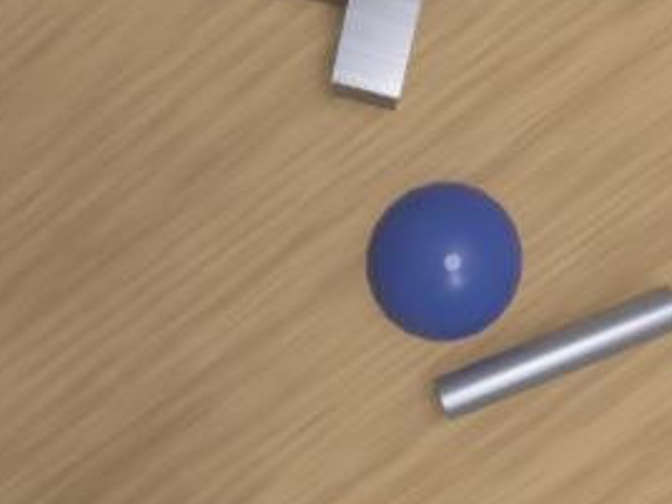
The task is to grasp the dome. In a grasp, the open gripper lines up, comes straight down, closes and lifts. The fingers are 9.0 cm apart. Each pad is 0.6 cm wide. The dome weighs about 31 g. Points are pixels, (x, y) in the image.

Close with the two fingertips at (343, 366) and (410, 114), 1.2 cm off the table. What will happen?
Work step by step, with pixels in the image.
Way in: clear.
The fingers overlap it by 0.5 cm from their tips.
They only catch its edge, so the first finger pushes it aside.
Answer: A finger catches its edge, and pushes it aside.
